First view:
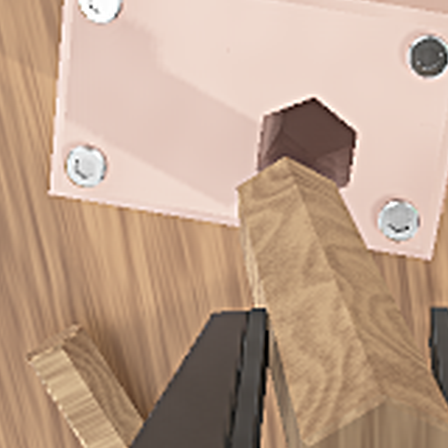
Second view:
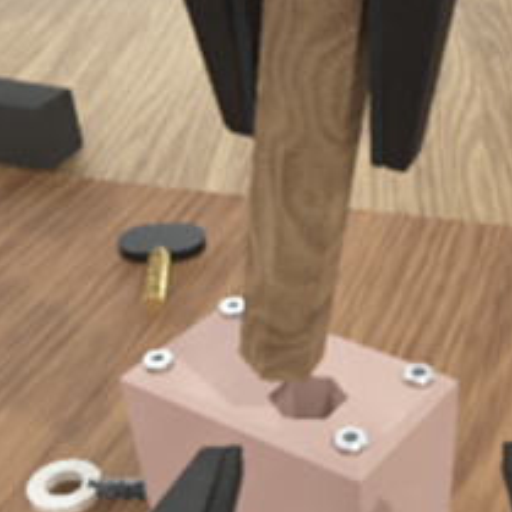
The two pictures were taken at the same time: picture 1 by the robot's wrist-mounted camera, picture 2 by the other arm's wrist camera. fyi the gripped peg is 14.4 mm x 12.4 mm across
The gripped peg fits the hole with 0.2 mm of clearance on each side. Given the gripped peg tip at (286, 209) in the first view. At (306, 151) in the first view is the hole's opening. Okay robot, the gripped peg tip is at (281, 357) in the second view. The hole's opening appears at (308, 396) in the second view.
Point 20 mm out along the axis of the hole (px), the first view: (291, 184)
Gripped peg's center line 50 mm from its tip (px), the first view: (343, 369)
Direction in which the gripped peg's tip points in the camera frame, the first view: [-0.14, -0.41, 0.90]
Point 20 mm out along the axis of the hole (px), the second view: (301, 300)
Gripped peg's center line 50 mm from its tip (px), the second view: (315, 70)
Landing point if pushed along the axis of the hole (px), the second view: (286, 411)
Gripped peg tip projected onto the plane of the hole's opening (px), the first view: (295, 189)
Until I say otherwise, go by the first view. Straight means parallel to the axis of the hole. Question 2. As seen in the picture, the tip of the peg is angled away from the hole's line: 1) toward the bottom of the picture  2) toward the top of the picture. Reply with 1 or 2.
2
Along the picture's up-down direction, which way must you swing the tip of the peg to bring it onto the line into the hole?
Downward
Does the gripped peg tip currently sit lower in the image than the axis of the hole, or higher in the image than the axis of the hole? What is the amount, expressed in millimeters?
Lower, 5.3 mm
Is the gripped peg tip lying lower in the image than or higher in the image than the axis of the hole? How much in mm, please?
Lower, 5.3 mm
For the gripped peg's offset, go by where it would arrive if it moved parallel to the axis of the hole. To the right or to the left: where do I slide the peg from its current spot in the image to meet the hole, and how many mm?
To the right, 1.6 mm
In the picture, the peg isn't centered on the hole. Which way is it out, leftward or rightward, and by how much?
Leftward, 1.6 mm
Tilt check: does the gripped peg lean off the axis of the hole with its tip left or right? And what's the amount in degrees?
Left, 12.1°
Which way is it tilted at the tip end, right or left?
left
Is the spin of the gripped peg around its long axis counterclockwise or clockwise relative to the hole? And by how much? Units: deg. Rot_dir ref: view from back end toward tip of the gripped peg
Counterclockwise, 10.0°
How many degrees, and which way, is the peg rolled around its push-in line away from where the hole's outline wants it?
10.0° counterclockwise.
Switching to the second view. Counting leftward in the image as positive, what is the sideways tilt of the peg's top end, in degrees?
-8.9°
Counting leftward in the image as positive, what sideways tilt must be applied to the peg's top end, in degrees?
8.9°
